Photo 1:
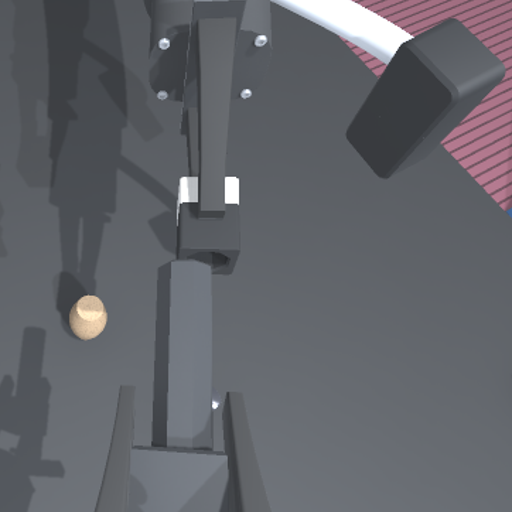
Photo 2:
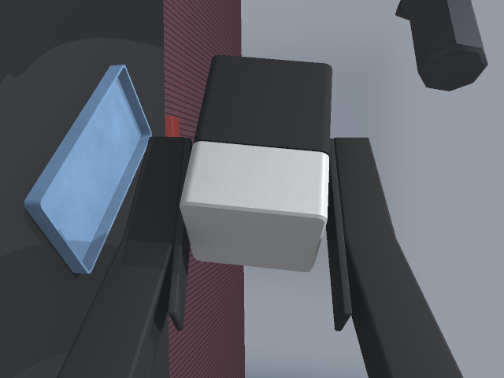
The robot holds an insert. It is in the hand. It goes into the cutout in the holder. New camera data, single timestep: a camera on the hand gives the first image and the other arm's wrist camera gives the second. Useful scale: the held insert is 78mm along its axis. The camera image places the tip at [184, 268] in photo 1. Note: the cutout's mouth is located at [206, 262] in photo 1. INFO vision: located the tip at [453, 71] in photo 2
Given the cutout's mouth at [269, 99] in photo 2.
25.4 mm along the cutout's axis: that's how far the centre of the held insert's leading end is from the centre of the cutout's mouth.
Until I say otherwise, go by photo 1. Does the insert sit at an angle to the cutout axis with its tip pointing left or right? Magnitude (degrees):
0°

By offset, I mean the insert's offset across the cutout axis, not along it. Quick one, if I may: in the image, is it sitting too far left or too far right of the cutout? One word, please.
left

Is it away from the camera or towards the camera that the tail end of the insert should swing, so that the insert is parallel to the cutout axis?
towards

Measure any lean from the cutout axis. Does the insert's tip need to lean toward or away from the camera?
It needs to lean away from the camera.

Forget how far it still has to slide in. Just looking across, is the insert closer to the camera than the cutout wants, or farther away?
closer

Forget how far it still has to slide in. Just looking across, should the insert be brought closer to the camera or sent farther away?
farther away

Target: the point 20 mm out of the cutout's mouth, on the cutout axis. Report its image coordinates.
[207, 307]

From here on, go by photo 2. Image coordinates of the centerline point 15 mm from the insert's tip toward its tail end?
[444, 31]

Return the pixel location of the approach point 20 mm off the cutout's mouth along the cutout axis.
[277, 36]

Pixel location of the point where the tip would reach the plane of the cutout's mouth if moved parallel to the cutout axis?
[464, 150]

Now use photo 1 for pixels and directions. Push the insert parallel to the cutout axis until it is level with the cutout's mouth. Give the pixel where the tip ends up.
[185, 199]
